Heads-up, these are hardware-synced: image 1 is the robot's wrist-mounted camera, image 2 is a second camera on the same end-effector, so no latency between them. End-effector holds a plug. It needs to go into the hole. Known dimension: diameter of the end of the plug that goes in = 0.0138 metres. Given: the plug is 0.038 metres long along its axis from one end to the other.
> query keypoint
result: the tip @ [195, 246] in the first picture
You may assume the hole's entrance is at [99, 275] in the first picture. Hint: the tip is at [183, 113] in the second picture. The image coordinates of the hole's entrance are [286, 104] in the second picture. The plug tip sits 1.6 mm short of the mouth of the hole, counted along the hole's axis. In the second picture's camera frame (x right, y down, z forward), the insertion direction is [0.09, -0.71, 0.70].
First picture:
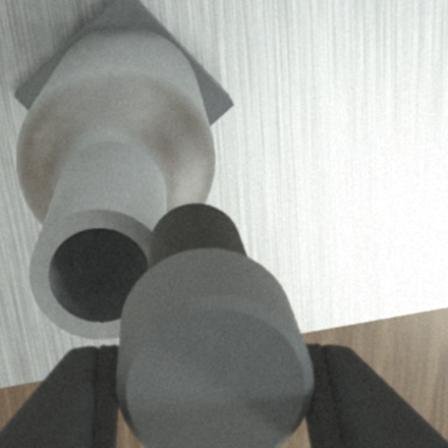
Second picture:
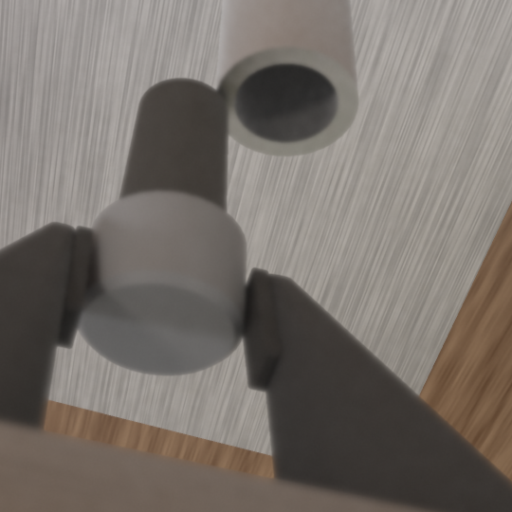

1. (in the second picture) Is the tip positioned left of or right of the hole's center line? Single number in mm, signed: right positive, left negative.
-14.3
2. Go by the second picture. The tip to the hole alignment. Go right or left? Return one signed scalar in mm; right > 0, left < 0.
14.3
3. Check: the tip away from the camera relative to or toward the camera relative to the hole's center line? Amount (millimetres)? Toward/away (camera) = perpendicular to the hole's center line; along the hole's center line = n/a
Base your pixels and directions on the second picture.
away, 1.3 mm
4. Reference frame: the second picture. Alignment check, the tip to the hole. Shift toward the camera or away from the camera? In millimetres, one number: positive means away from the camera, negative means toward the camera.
-1.3
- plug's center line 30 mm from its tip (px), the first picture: [210, 351]
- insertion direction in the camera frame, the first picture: [-0.02, -0.26, 0.96]
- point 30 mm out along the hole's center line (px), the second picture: [286, 268]
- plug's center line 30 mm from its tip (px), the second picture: [164, 278]
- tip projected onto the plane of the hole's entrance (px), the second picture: [184, 106]
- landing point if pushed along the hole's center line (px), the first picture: [194, 242]
